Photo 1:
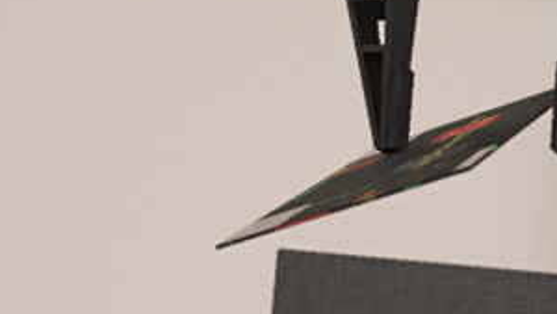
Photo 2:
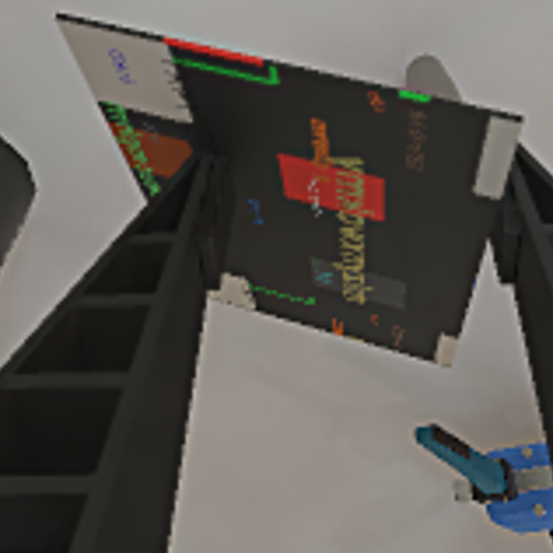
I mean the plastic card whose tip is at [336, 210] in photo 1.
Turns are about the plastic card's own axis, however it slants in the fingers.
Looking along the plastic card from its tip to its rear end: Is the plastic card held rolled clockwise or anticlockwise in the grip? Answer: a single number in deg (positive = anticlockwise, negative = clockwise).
+18

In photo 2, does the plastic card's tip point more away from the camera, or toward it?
away

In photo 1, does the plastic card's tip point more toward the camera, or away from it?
toward
